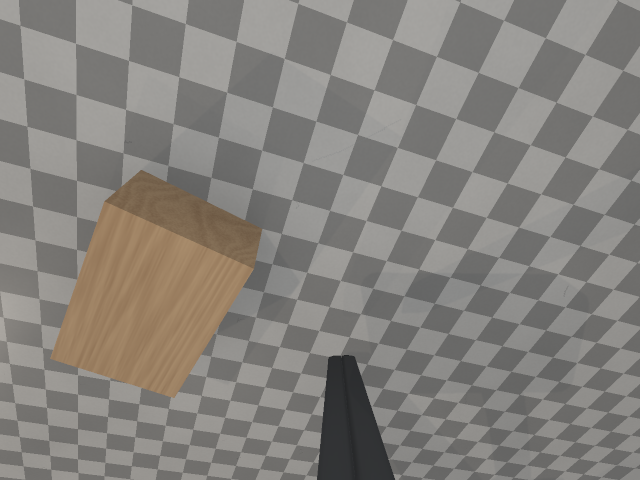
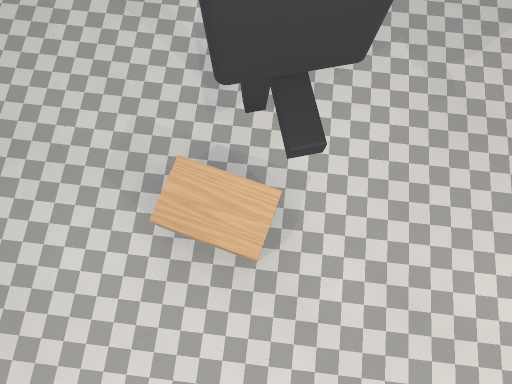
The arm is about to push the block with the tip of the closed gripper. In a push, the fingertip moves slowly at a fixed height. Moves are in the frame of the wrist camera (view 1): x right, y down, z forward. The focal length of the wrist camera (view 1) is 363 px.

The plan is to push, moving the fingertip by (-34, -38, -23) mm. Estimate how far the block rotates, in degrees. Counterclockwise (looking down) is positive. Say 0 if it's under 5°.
26
